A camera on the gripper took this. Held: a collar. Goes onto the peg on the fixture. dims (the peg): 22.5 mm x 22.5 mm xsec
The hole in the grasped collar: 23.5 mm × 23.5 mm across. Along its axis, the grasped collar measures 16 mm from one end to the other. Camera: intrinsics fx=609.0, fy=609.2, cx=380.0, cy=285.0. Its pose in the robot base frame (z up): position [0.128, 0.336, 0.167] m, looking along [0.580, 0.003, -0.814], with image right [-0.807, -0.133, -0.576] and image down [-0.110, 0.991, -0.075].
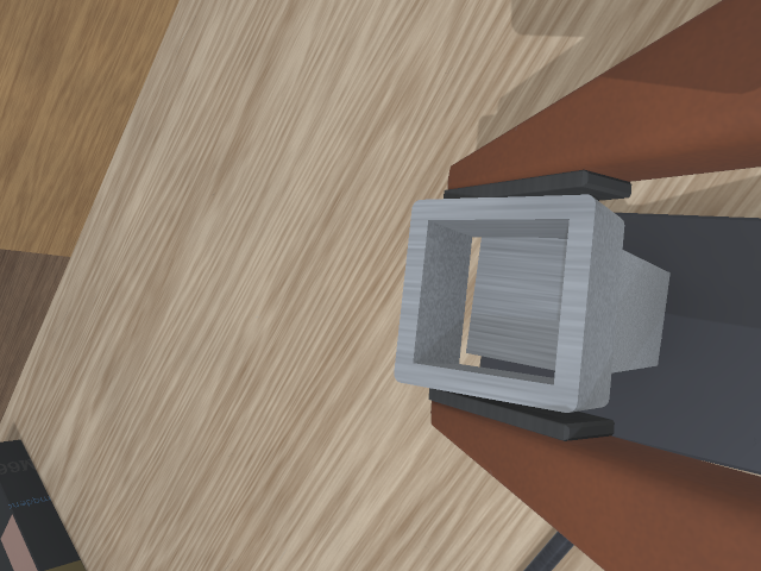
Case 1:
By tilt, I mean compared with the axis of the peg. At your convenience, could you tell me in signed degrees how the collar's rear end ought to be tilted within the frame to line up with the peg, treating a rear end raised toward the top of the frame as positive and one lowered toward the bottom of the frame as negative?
-2°
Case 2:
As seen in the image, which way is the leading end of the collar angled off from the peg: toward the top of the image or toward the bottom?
bottom
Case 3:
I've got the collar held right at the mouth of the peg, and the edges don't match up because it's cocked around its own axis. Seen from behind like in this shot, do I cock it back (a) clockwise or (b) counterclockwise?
a
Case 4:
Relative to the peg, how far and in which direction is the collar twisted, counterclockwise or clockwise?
It's twisted 3° counterclockwise.
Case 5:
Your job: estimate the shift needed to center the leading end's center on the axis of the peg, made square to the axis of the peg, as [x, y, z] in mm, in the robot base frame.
[-0.1, -0.8, 0.0]
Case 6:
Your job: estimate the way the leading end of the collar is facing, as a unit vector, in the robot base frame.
[-0.02, 0.04, -1.00]
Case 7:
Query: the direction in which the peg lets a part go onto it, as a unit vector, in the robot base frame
[0.00, 0.00, -1.00]
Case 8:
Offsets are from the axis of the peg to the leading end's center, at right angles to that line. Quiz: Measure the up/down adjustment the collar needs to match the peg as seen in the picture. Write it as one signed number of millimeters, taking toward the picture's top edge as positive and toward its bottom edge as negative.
+0.8 mm
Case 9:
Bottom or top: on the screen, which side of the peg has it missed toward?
bottom
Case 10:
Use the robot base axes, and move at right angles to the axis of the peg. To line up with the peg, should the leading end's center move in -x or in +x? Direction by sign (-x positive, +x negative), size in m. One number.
0.0001
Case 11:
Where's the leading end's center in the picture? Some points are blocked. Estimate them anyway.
(526,304)
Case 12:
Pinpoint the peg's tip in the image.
(531,300)
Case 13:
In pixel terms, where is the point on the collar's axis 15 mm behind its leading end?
(487,296)
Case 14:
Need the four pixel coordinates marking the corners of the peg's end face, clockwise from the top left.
(481,233), (605,241), (587,376), (465,353)
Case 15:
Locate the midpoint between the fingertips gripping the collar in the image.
(458,296)
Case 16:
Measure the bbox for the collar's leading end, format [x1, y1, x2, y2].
[440, 216, 625, 408]
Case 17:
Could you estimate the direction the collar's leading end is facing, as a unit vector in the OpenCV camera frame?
[0.58, 0.11, 0.80]
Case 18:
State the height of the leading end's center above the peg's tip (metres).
0.0018 m
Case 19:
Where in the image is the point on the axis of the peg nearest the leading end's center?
(527,300)
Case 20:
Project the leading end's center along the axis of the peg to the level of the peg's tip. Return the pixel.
(530,305)
